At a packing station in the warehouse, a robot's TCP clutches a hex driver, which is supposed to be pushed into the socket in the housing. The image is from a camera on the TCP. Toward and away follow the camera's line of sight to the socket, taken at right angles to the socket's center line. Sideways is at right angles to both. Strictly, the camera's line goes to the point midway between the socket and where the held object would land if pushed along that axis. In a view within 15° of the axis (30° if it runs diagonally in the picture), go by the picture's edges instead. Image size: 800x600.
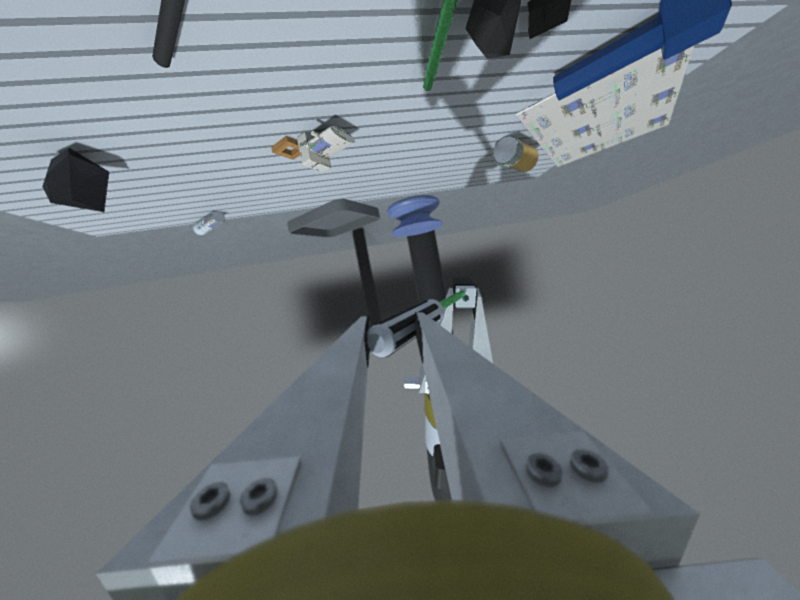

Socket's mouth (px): [465, 298]
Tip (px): [462, 293]
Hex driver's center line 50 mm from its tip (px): [442, 305]

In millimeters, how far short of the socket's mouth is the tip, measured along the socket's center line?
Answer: Unclear at this size: about 0 to 21 mm. A closer look would help.
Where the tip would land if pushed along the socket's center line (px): [462, 293]

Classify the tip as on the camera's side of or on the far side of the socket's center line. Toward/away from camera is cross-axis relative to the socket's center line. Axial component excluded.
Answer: Camera's side

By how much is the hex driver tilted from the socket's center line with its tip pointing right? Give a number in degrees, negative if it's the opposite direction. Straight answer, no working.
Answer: 19

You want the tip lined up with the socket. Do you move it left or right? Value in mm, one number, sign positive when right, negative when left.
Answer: 1.2

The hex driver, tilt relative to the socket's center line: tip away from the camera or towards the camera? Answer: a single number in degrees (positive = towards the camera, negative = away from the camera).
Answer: -14

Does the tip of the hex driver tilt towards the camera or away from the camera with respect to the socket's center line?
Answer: Away

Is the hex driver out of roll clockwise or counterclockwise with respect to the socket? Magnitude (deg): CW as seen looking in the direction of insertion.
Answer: Unclear from this view: probably between 5° clockwise and 30° counterclockwise. A closer look or another angle would help.
